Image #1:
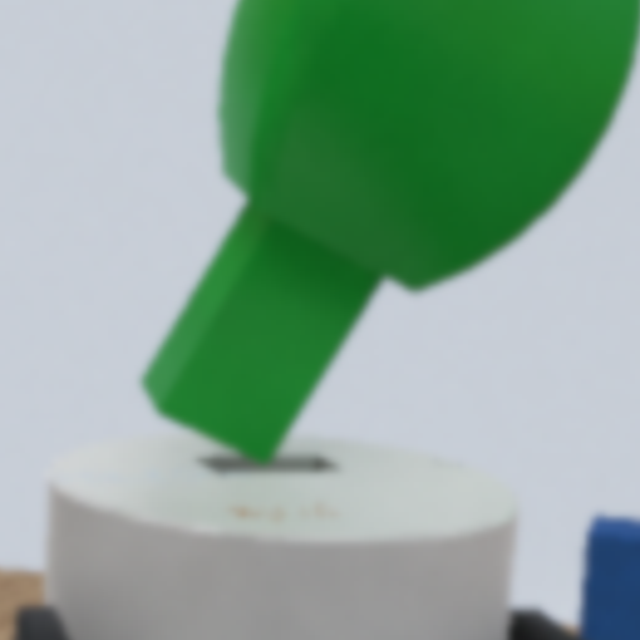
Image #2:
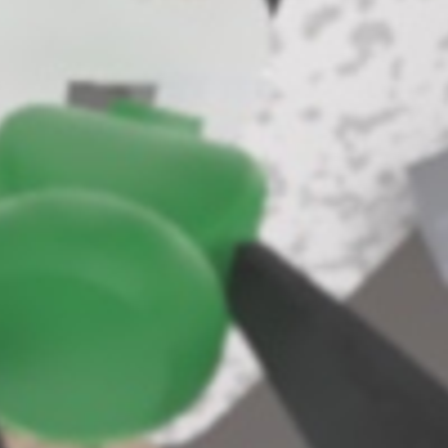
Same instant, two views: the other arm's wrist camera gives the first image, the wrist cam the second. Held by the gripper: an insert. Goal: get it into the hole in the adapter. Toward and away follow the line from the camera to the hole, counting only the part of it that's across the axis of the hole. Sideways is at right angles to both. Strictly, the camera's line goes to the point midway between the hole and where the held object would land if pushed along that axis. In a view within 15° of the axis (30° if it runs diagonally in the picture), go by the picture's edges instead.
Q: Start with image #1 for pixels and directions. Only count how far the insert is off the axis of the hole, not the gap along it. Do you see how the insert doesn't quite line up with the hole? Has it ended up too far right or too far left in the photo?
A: It's ended up too far left.

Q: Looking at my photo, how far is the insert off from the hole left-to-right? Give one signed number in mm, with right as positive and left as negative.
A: -5.6 mm

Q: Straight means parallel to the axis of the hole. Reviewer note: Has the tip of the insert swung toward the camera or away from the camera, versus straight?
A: The tip has swung 6° away from the camera.

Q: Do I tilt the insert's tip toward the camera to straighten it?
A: Yes.

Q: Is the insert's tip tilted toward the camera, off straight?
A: No.

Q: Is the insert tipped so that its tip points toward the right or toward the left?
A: Its tip points toward the left.
